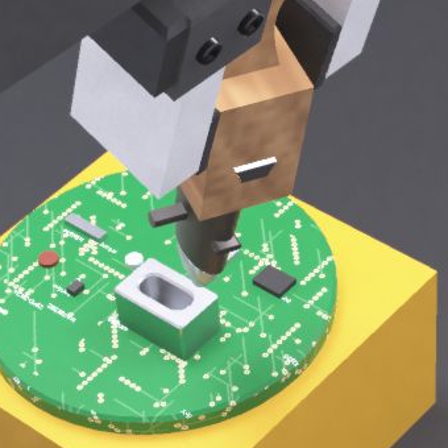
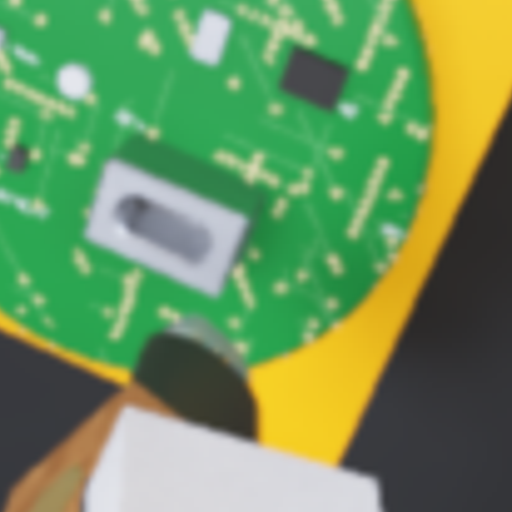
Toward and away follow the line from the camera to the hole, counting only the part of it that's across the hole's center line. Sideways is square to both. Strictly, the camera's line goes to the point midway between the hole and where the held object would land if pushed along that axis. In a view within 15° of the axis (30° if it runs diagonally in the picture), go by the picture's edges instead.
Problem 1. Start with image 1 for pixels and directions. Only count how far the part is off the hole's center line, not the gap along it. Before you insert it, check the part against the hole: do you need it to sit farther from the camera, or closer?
Farther

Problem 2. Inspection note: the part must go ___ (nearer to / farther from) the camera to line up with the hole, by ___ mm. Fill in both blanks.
Farther from, 9.8 mm

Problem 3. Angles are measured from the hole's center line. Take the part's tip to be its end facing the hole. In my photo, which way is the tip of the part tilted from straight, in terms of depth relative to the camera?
Away from the camera

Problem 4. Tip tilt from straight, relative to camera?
8° away from the camera.

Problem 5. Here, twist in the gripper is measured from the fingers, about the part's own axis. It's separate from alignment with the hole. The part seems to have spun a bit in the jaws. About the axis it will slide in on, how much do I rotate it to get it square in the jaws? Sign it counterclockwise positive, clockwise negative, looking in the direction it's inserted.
21°

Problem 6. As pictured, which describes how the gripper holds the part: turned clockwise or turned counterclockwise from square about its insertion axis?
It's held turned clockwise from square.

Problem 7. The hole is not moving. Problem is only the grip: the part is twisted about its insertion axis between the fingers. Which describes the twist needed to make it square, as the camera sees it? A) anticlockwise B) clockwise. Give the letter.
A

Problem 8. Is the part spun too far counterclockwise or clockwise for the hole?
Clockwise

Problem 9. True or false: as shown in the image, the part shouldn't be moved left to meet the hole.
False

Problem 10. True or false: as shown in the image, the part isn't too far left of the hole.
True

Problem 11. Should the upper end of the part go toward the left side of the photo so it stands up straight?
Yes
